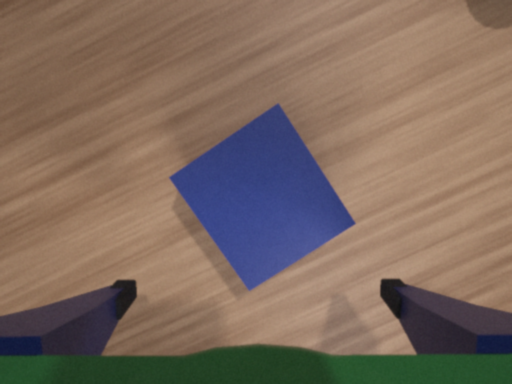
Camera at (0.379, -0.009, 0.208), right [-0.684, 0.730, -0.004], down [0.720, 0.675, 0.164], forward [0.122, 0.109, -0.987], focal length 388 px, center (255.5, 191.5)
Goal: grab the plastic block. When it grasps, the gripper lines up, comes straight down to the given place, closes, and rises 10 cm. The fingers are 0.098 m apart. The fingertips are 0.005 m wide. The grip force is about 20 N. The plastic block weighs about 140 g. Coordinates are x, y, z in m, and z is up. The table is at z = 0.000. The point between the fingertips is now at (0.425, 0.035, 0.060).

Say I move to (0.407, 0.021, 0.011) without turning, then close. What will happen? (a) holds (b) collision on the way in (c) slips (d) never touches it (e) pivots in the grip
a
